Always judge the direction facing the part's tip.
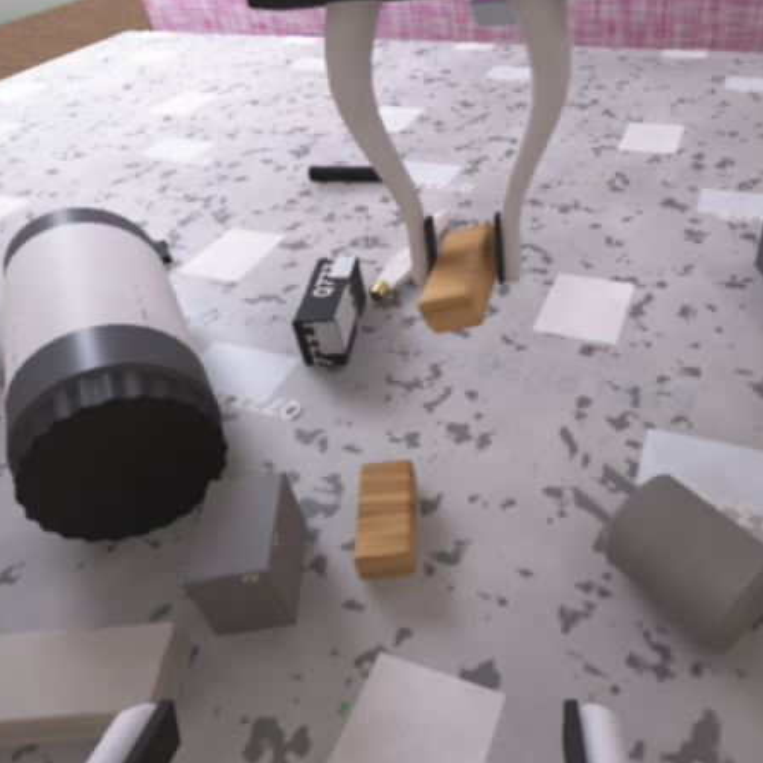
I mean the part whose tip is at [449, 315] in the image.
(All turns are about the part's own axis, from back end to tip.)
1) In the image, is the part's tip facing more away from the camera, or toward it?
toward

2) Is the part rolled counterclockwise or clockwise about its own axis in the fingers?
counterclockwise
